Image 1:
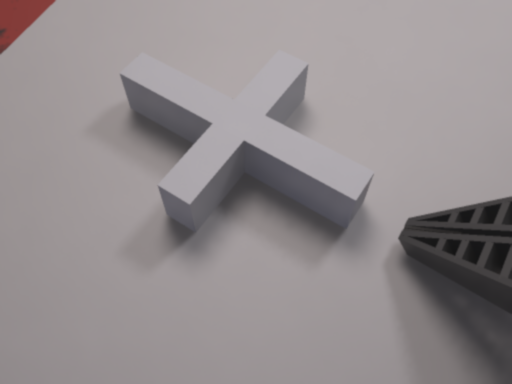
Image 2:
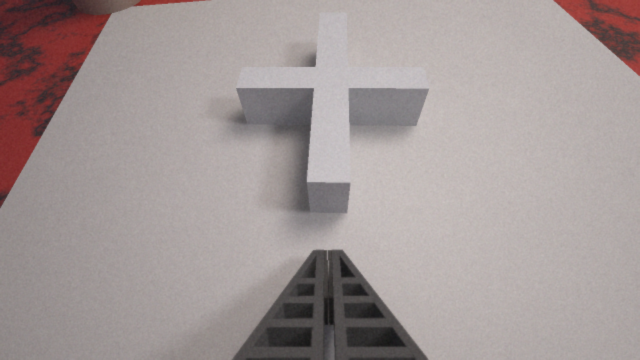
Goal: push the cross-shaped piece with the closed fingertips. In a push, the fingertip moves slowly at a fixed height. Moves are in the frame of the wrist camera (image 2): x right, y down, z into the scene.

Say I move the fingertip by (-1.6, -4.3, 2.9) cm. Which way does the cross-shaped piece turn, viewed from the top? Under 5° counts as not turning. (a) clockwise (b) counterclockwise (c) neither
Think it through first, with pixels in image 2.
The push goes from (328, 262) to (295, 162).
In image 2, it goes mostly up.
The center of mass is at (331, 97). Projected to the push's height, it's at (331, 107).
The push's line passes left of the center of mass.
Pushing up, left of the center of mass, turns it clockwise.
Answer: a

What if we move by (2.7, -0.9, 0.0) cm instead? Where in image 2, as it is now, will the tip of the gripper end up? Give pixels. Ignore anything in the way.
(393, 240)
